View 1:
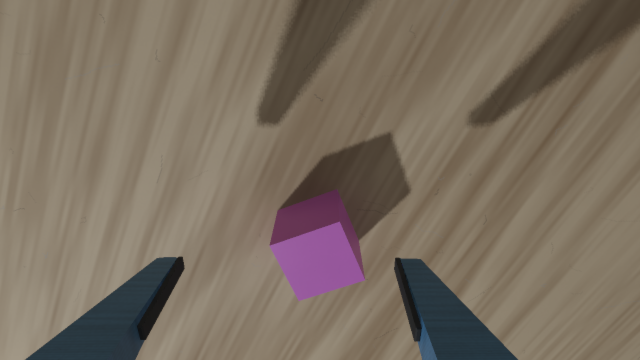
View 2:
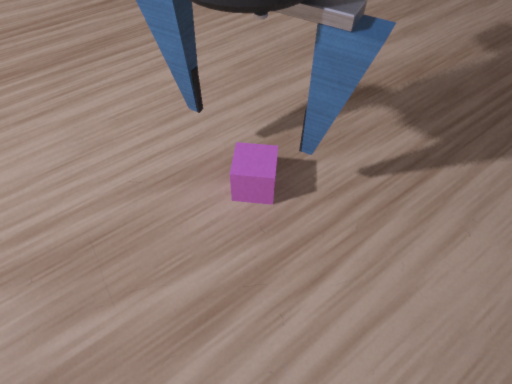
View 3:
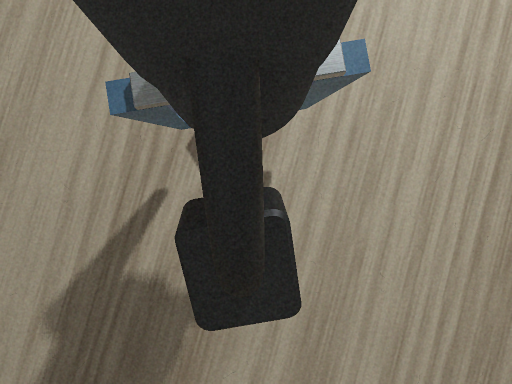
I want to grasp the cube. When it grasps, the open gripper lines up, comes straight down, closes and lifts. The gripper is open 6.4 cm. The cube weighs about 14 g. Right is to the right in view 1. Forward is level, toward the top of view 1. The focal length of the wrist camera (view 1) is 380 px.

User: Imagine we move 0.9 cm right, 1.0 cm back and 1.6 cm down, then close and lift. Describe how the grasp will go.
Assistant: It's held firmly, and lifts cleanly.

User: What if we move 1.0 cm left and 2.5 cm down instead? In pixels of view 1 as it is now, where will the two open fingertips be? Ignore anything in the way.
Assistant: [179, 221] and [355, 222]

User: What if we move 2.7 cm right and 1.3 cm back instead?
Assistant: [273, 297] and [475, 298]
